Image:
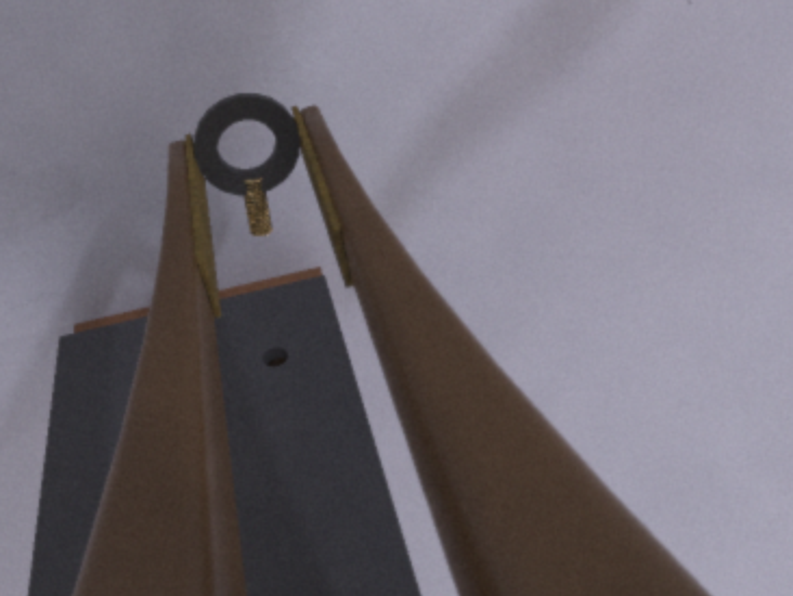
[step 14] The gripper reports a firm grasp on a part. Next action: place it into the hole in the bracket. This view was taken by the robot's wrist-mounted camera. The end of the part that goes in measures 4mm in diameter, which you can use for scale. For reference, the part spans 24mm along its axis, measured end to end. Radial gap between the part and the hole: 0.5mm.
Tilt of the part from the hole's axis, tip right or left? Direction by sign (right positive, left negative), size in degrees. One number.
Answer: -5
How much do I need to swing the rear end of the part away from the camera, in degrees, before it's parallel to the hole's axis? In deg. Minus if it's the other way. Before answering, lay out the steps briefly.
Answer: If it were straight, the part would be seen about 55° from end-on
It's seen about 62° from end-on
Its rear end leans 62 - 55 = 7° farther from the camera, so its tip points closer to the camera
Answer: -7
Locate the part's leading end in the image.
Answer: (261, 231)
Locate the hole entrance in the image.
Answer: (275, 357)
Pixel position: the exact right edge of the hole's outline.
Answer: (288, 353)
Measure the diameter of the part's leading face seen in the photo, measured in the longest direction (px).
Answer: 24 px
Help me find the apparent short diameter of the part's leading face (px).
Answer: 11 px
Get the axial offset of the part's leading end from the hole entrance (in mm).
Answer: 27.6 mm
